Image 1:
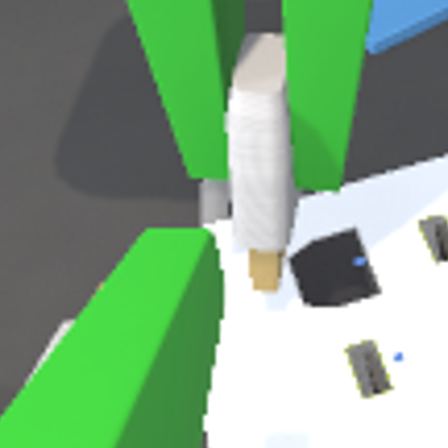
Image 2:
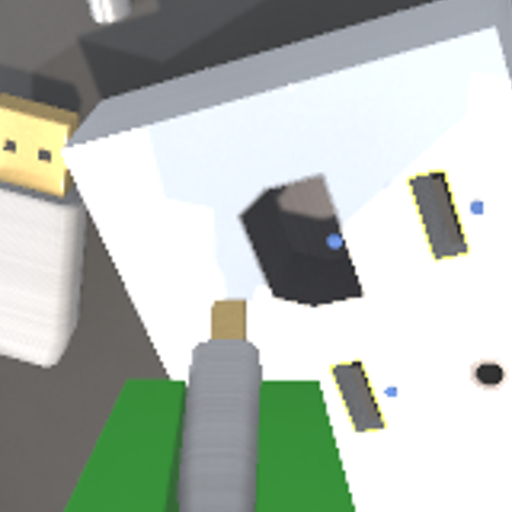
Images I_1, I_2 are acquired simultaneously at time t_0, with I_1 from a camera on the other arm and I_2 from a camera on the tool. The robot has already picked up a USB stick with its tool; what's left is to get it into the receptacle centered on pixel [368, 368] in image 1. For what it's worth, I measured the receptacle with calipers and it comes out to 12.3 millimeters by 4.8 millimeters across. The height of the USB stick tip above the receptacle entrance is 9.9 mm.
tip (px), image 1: (269, 266)
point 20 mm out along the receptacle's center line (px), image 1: (345, 280)
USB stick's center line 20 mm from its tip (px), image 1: (266, 178)
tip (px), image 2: (230, 333)
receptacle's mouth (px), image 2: (358, 397)
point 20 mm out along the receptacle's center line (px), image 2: (333, 482)
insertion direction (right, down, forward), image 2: [0.21, -0.61, 0.77]
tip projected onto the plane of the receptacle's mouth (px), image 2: (247, 296)
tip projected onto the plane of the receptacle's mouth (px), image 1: (282, 308)

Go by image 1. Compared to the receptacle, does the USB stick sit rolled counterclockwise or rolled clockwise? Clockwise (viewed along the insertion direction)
clockwise

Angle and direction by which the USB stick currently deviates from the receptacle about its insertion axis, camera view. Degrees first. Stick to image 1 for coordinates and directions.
21° clockwise

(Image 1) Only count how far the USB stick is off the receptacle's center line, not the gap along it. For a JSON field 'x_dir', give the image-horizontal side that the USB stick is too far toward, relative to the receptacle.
left

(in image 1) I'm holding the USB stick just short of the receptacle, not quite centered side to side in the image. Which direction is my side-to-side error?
Leftward.

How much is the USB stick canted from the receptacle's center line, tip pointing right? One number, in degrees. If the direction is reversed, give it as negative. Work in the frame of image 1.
-10

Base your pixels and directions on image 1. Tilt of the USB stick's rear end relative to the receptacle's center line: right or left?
right

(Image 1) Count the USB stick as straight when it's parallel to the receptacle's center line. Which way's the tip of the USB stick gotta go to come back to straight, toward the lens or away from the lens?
Toward

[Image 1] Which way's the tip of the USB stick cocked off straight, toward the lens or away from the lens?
Away

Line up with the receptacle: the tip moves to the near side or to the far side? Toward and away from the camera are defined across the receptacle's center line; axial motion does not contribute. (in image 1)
near side

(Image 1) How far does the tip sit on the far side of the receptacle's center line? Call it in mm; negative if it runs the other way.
19.6
